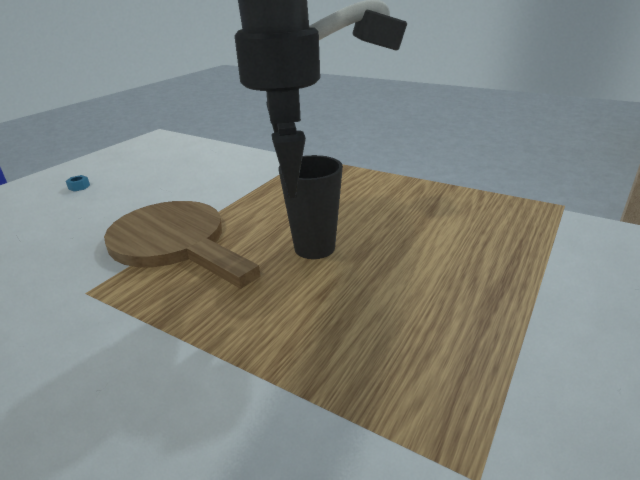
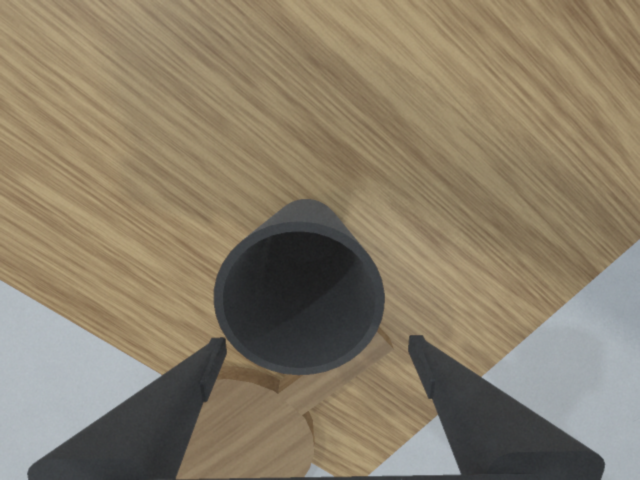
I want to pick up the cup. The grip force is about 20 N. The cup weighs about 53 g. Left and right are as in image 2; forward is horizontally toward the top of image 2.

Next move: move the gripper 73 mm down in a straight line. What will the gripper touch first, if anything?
The cup
